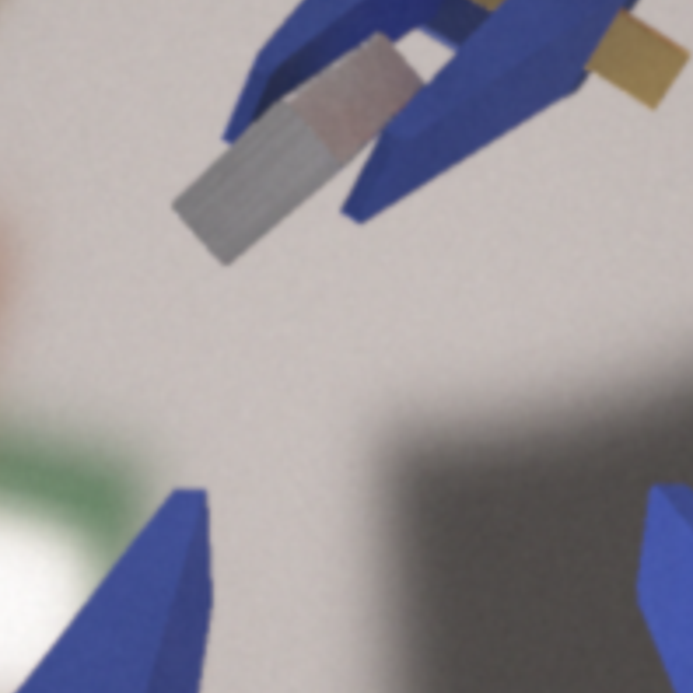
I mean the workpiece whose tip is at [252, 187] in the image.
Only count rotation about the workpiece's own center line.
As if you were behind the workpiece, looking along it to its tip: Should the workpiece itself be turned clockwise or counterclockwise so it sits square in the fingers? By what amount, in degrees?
Clockwise, 20°
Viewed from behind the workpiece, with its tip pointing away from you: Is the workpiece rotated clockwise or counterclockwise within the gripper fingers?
Counterclockwise
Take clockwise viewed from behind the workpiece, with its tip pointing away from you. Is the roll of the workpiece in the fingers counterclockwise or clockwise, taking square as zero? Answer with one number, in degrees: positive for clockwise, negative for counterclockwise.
-20
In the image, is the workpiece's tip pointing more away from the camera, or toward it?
Toward
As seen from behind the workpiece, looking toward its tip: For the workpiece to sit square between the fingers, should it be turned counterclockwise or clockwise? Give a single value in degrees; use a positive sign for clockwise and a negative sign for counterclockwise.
20
